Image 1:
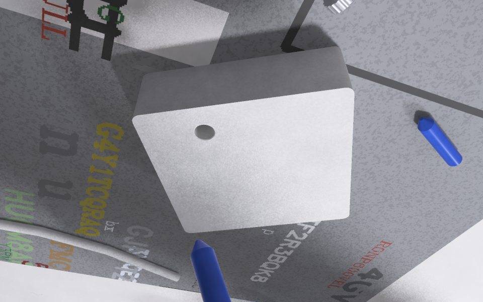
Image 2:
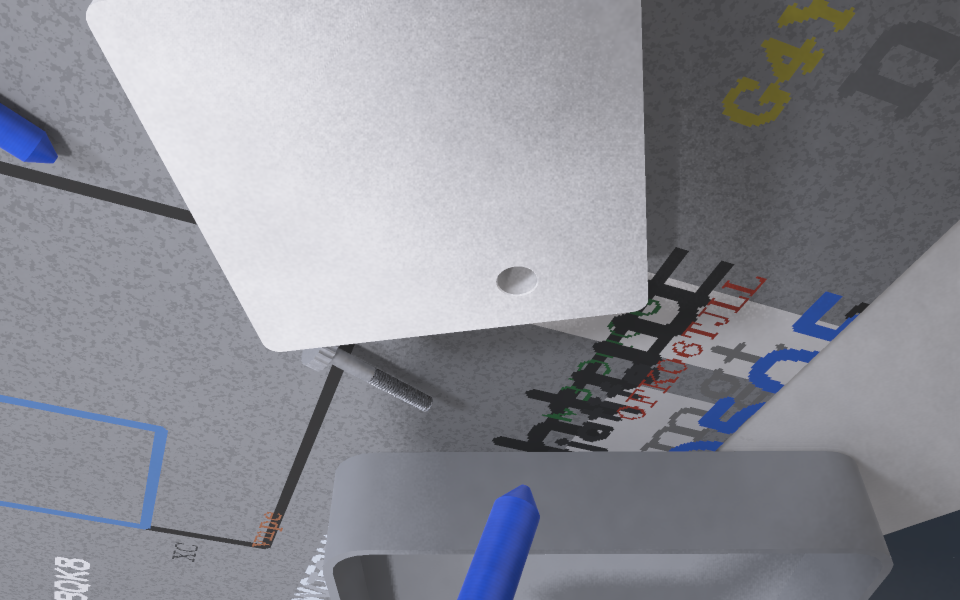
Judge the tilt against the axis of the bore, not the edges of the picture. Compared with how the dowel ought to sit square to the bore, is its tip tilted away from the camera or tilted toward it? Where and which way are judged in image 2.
Away from the camera

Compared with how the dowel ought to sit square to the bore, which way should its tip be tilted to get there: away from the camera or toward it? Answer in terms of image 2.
Toward it

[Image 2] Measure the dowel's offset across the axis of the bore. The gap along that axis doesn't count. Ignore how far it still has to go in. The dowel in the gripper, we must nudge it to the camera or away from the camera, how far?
Away from the camera, 1.0 mm.

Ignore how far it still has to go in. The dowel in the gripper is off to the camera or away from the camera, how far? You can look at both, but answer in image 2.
To the camera, 1.0 mm.

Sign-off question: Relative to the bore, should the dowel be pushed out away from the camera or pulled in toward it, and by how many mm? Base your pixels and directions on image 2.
Out away from the camera, 1.0 mm

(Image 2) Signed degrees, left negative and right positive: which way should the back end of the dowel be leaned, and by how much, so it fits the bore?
+19°
